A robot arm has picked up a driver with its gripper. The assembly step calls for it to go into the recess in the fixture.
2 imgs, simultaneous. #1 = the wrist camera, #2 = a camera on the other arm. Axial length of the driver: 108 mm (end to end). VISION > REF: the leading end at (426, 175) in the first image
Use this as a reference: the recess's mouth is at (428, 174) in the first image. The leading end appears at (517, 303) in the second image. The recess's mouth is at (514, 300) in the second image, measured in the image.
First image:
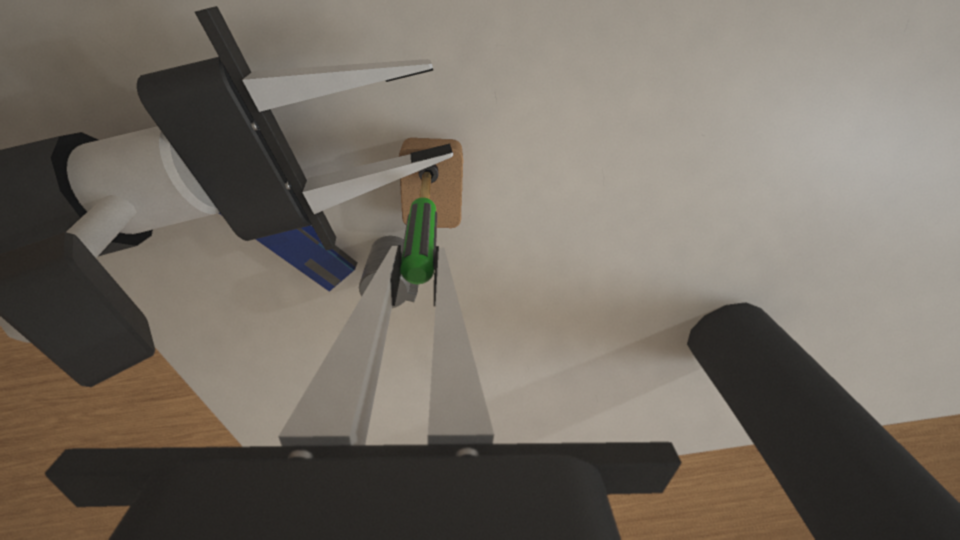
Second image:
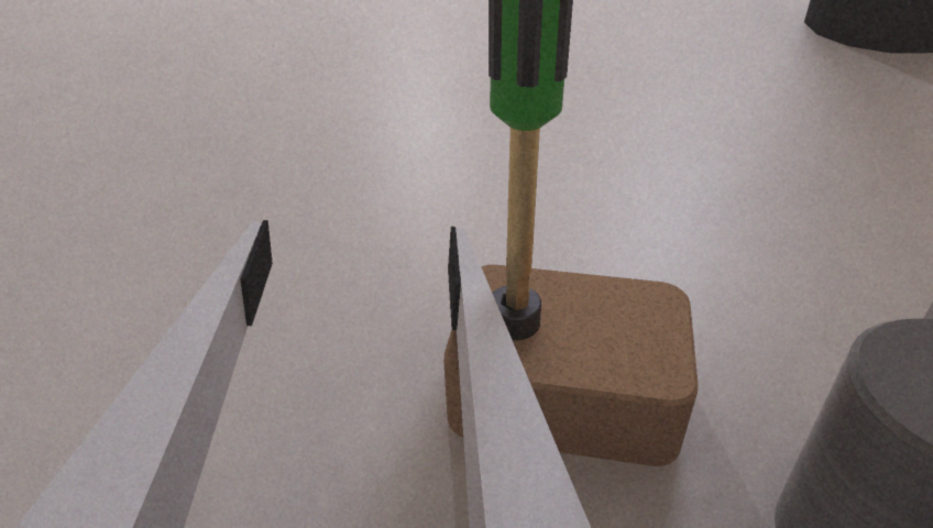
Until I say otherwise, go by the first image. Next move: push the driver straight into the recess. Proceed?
No. Shift the driver 1.0 mm to the right and 0.9 mm nearer to the camera. Then push it straight in.
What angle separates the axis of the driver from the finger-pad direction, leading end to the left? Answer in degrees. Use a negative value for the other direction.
1
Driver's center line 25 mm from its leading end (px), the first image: (425, 191)
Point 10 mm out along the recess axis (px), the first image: (427, 180)
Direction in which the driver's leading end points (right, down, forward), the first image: [-0.08, -0.56, 0.82]
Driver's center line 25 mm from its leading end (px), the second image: (521, 212)
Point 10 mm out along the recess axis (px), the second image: (515, 266)
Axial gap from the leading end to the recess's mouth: 0.2 mm
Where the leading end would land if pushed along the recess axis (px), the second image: (517, 304)
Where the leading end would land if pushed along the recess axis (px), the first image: (426, 175)
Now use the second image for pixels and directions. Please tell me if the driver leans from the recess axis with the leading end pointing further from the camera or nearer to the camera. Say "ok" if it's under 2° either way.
ok
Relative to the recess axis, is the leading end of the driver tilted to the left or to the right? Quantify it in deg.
0°
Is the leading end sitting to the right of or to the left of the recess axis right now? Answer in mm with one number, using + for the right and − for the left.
0.6
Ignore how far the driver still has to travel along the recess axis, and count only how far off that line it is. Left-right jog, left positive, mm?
0.6 mm
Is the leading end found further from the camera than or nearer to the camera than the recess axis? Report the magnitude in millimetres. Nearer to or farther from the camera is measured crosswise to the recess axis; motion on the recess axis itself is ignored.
1.2 mm nearer
